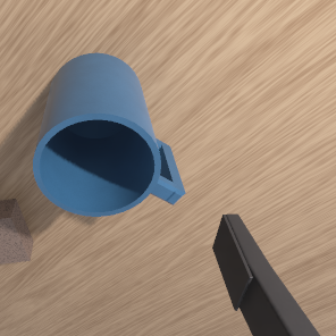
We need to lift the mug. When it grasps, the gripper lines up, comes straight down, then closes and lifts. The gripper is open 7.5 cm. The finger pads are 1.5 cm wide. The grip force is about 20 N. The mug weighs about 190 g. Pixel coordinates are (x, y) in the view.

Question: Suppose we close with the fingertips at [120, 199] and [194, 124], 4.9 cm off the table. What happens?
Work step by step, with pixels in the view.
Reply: Way in: clear.
The fingers overlap it by 2.7 cm from their tips.
Width at the pads: 1.1 cm
Once gripped, the pads press on it head-on.
Weight: about 190 g
Center of mass: [104, 130], 4.2 cm horizontally from the middle of where it's gripped
The pads can hold that.
Answer: It's held firmly, and lifts cleanly.
